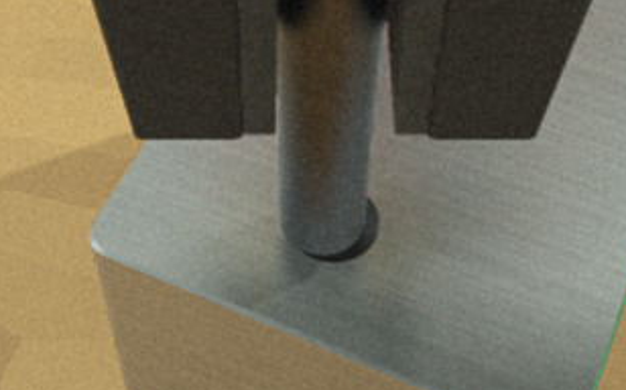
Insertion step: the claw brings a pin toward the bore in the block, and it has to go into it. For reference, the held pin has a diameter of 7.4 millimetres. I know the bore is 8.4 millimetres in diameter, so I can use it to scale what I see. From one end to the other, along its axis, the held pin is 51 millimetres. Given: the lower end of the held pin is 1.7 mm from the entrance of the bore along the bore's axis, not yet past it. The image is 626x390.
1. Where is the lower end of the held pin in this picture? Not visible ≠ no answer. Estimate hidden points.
(321, 220)
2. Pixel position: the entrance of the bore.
(333, 221)
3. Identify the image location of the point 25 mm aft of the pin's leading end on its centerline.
(330, 45)
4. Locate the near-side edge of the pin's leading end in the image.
(320, 251)
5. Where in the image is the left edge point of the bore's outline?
(286, 219)
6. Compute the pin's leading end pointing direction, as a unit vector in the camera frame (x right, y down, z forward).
[0.00, 0.57, 0.82]
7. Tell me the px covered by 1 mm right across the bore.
11.3
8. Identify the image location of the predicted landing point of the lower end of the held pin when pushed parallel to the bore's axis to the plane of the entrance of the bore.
(321, 231)
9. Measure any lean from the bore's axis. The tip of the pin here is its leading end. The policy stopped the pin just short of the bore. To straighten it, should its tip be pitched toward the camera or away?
Its tip should be pitched toward the camera.
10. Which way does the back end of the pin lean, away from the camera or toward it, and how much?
Toward the camera, 3 degrees.
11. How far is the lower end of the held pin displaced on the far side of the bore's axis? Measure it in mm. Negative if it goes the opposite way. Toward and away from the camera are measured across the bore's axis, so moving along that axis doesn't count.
-1.1
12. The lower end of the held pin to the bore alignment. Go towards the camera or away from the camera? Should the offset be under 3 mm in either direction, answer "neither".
neither
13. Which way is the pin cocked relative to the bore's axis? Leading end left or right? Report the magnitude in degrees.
0°
